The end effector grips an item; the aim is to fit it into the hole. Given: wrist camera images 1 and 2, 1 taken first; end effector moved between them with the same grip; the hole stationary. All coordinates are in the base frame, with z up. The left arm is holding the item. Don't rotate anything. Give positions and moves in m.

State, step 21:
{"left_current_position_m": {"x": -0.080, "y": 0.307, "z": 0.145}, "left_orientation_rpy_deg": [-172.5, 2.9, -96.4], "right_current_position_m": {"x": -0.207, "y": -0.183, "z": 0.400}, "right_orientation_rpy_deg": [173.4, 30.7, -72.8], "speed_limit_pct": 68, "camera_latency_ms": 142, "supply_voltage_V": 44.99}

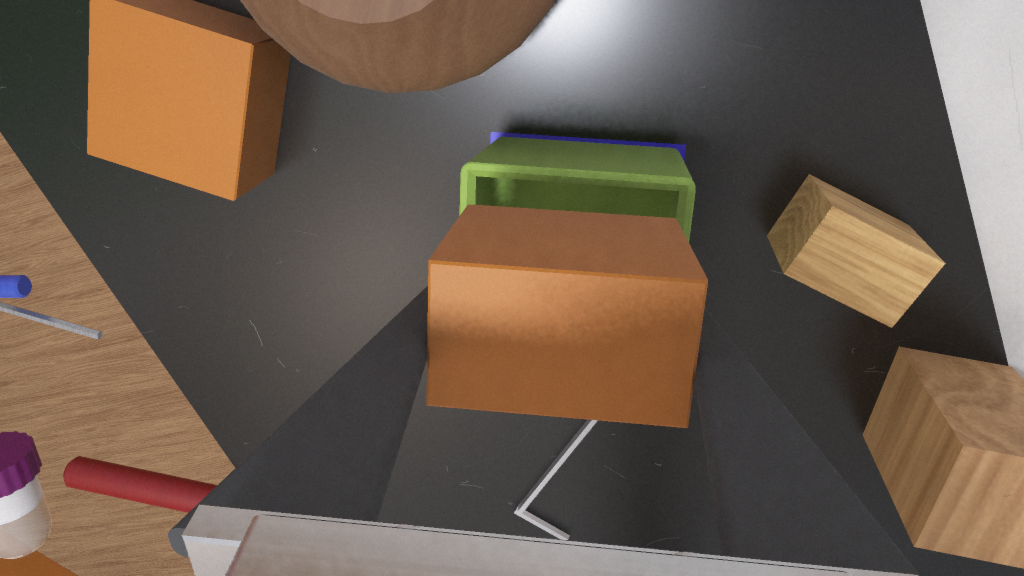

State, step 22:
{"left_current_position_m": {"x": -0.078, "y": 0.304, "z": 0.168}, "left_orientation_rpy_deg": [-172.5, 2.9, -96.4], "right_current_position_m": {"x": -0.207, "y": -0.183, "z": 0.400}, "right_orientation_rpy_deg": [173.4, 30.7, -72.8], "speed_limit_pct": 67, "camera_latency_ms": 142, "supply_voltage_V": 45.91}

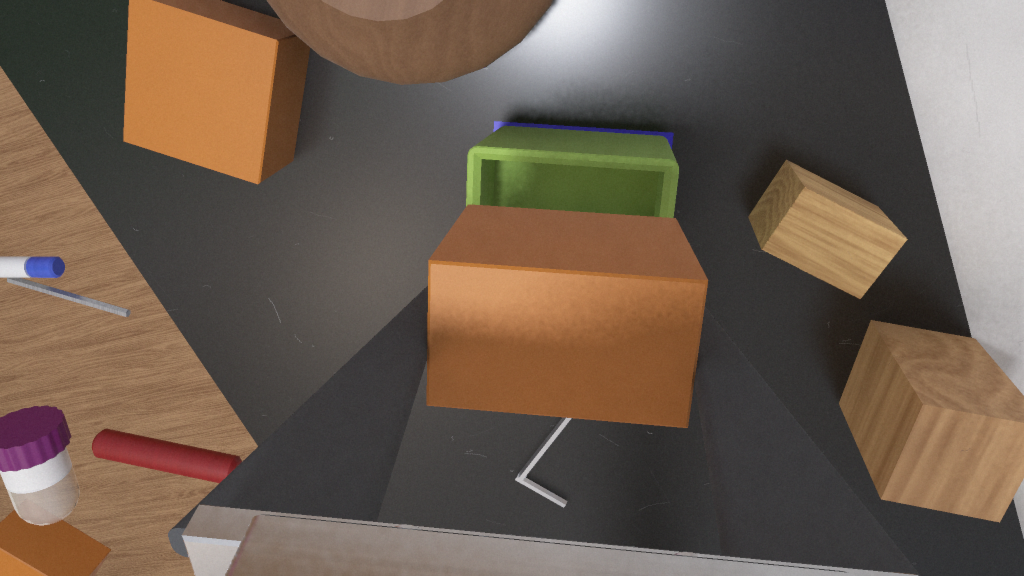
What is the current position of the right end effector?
{"x": -0.207, "y": -0.183, "z": 0.400}
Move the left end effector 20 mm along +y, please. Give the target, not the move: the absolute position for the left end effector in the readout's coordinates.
{"x": -0.078, "y": 0.324, "z": 0.168}
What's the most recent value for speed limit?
67%
